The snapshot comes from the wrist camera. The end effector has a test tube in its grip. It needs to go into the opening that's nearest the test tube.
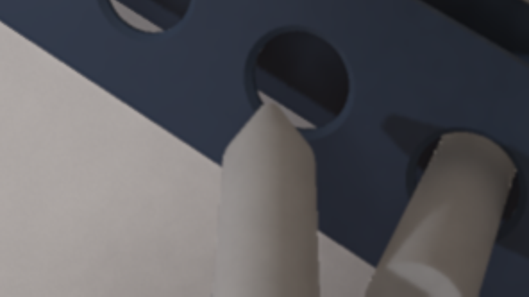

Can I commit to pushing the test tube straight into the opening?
Not yet. Swing the test tube's tail end 17° to the left and 18° toward the top of the picture, pivoting on its tip. Then guide it straight in.
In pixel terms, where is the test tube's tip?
(270, 111)
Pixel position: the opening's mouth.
(298, 82)
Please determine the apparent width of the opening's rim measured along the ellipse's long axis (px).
104 px
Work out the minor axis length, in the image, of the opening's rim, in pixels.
93 px
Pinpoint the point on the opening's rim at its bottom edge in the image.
(298, 132)
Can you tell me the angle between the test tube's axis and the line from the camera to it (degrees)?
38°
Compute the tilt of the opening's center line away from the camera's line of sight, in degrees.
25°
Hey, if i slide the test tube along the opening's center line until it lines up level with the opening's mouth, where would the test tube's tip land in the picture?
(298, 83)
